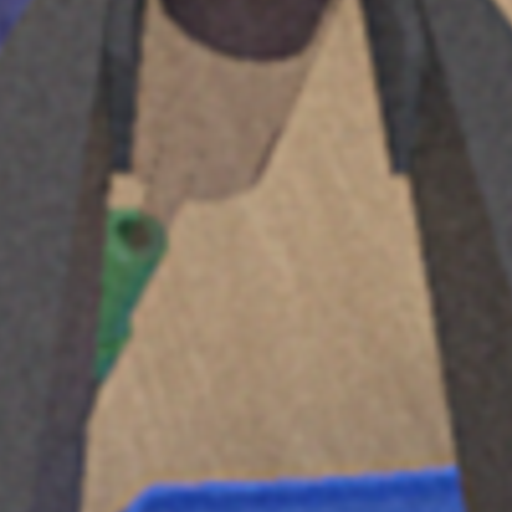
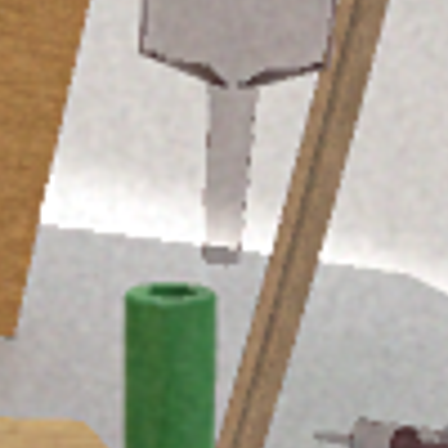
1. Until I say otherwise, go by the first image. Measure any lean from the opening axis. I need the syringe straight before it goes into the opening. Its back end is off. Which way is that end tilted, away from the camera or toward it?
Toward the camera.

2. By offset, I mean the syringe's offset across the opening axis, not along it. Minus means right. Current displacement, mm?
-2 mm

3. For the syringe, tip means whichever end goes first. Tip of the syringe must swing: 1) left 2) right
1

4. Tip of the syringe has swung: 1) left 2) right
2

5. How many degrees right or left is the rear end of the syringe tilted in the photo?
4° left.

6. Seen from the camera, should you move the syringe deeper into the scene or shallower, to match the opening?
Deeper

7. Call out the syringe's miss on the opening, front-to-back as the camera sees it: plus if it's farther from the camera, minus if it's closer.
-5 mm
